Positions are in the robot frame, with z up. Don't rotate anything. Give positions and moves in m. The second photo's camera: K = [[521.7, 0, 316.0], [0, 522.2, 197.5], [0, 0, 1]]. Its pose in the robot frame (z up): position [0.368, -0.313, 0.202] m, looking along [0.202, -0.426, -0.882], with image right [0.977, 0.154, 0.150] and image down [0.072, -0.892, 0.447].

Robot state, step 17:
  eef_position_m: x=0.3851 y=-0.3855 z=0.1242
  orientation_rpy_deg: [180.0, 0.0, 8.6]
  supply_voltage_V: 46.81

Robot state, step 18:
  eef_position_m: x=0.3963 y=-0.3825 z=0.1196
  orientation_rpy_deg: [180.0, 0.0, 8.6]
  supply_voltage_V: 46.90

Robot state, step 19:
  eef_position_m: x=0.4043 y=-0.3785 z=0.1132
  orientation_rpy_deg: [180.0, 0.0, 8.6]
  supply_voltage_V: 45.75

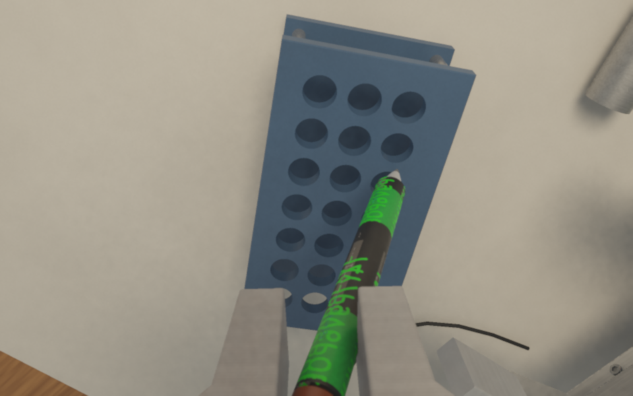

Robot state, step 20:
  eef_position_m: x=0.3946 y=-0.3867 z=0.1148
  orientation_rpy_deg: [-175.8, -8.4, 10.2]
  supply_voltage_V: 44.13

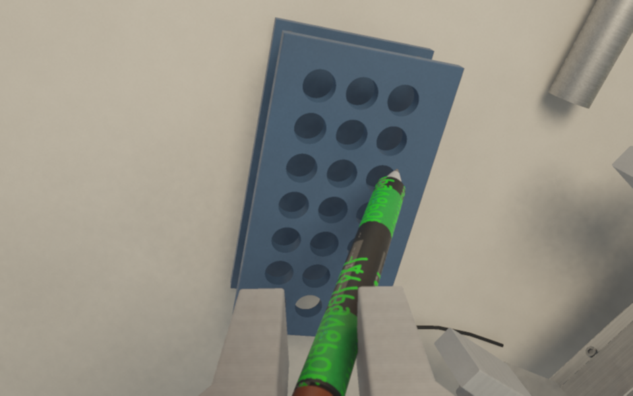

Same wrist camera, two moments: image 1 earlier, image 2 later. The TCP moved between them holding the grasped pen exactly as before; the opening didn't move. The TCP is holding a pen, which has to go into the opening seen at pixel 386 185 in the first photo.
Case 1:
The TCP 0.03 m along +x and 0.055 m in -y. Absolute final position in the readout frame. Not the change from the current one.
x=0.4246 y=-0.4417 z=0.1148
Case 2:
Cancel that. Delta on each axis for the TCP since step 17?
x=0.0095 y=-0.0012 z=-0.0094
